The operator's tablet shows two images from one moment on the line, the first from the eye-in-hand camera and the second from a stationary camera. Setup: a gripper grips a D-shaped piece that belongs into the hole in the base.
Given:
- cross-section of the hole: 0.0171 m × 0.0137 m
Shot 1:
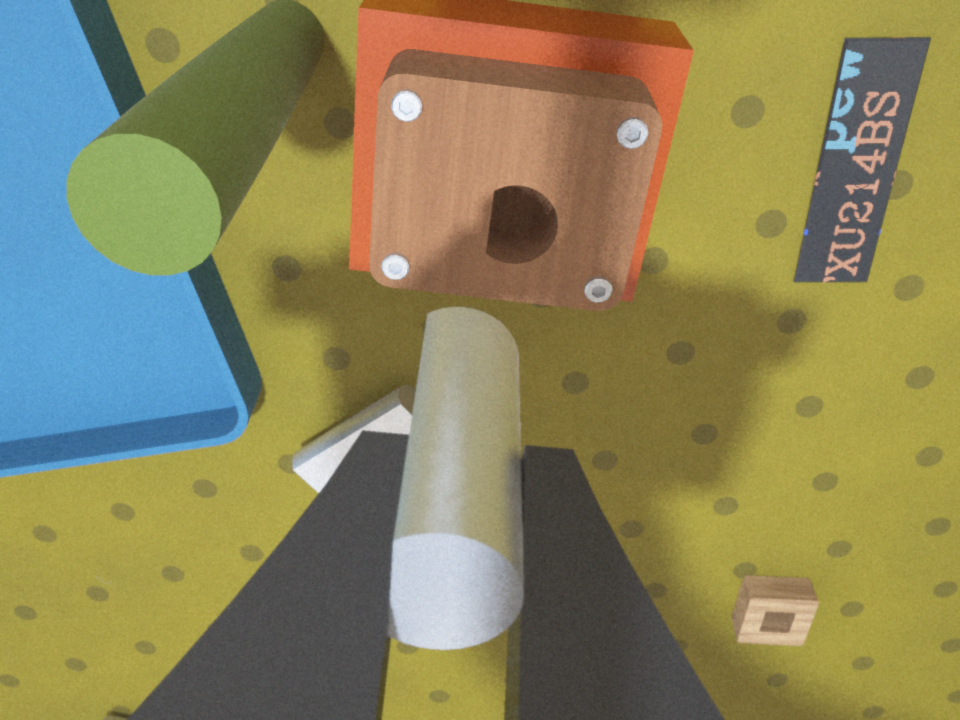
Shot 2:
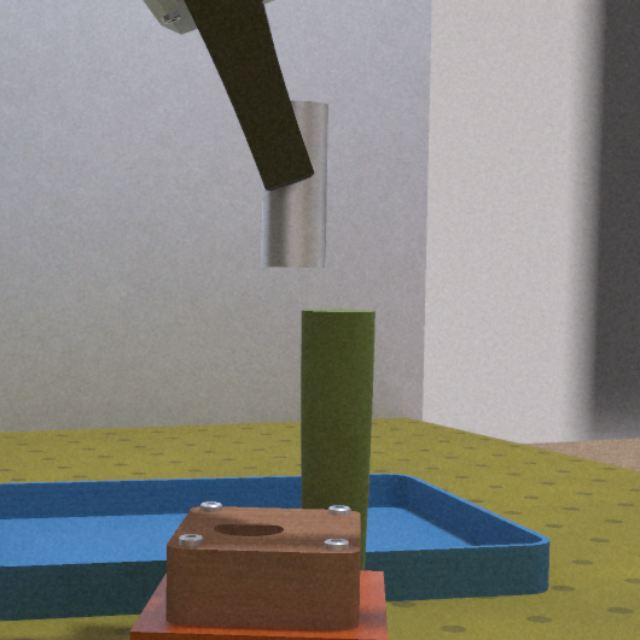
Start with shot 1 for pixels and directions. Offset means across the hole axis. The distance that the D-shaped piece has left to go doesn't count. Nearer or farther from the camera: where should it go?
farther
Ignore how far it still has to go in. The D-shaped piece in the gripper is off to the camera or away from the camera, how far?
To the camera, 10.2 mm.
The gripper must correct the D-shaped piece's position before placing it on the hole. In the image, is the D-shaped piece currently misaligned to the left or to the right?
To the left
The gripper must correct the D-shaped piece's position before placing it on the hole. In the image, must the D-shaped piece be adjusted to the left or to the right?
To the right
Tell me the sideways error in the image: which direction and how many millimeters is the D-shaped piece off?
Left, 8.4 mm
